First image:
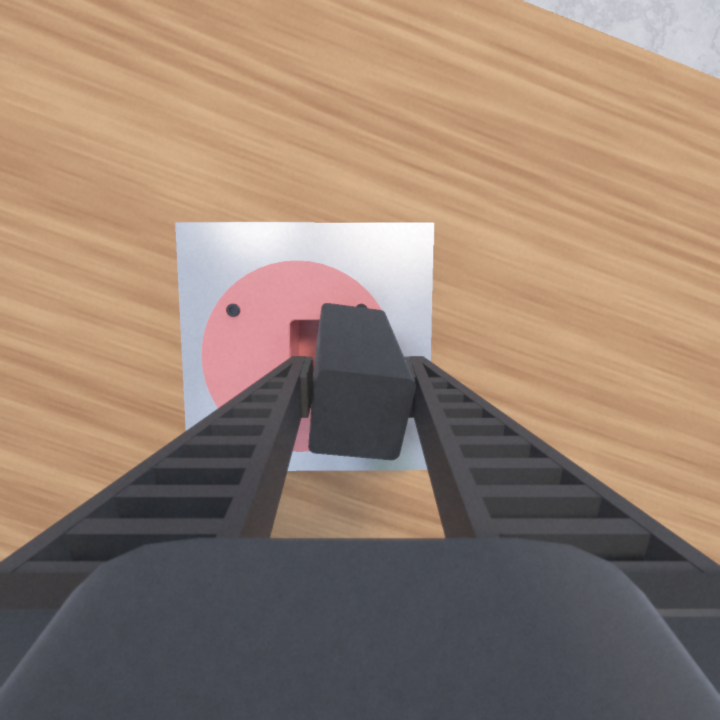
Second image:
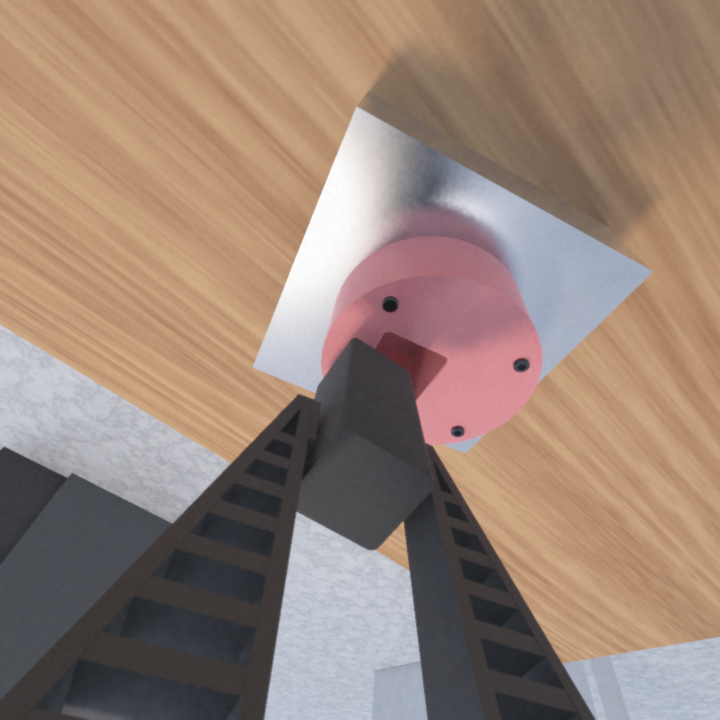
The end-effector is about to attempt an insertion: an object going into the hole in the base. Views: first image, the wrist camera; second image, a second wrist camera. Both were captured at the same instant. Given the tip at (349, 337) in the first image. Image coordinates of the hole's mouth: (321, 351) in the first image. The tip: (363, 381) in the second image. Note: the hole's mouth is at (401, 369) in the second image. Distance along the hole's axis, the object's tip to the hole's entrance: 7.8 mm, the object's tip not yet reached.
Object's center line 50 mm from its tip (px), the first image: (357, 392)
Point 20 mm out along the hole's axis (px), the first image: (317, 356)
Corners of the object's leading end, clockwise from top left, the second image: (353, 335), (412, 373), (371, 424), (314, 389)
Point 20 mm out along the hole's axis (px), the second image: (400, 404)
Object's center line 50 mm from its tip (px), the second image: (360, 457)
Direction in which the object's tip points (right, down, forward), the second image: [0.02, -0.37, 0.93]
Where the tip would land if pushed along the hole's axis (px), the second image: (364, 368)
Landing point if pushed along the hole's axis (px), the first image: (349, 335)
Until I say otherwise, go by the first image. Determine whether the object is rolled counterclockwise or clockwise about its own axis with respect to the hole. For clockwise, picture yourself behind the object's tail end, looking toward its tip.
Clockwise
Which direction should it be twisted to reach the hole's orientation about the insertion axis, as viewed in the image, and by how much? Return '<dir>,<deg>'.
counterclockwise,8
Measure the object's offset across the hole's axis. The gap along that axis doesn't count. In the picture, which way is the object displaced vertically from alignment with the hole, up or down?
Up
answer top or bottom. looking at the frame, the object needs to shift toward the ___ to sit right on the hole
bottom
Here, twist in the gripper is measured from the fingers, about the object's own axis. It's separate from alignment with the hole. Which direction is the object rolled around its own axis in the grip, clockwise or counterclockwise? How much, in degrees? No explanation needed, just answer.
Clockwise, 9 degrees
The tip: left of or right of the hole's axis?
Right
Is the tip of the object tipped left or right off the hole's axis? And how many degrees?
Left, 3 degrees
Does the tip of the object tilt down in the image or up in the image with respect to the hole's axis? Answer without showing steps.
Up
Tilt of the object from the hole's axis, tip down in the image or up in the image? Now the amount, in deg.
Up, 17 degrees
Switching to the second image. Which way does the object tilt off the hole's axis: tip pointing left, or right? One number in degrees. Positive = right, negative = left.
-4
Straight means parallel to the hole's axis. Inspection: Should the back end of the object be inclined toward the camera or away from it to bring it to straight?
The back end should be inclined 16° away from the camera.
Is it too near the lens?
No
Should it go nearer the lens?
Yes
